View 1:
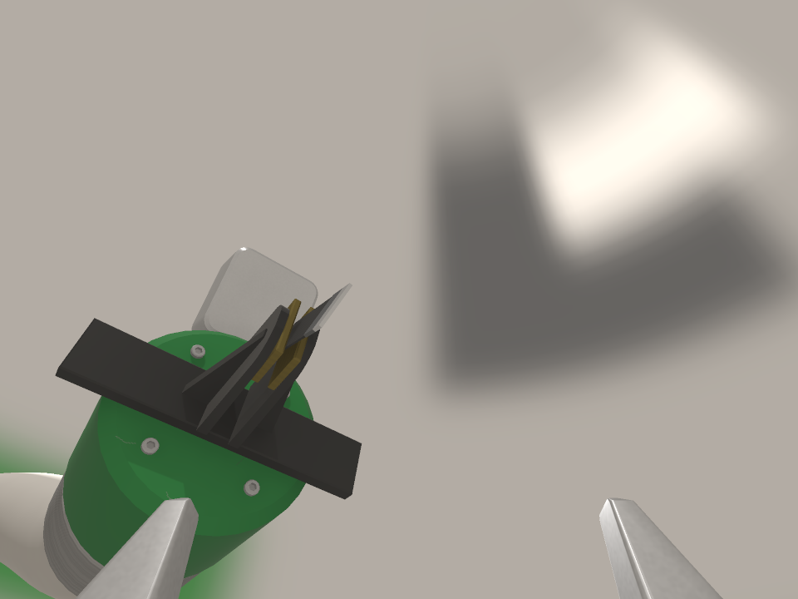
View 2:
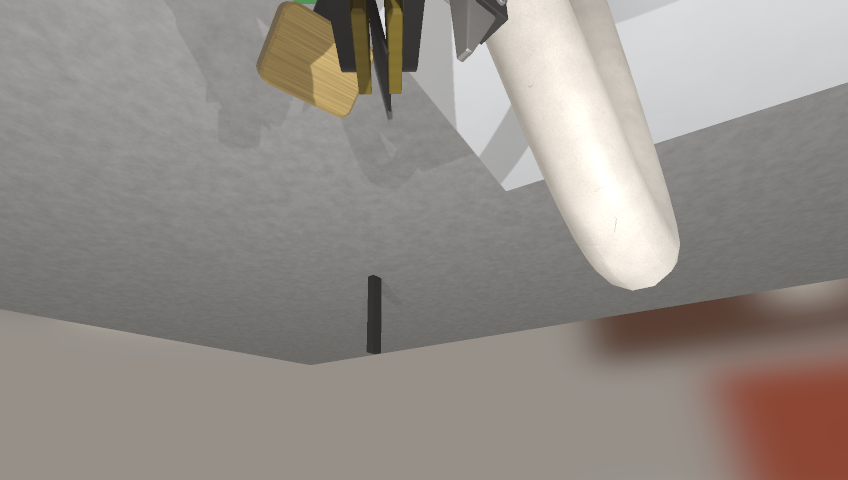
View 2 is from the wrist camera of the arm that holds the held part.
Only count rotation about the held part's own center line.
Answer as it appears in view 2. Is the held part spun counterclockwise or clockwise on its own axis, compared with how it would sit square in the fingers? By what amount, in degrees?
counterclockwise, 12°
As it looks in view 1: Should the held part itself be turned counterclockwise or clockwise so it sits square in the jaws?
counterclockwise
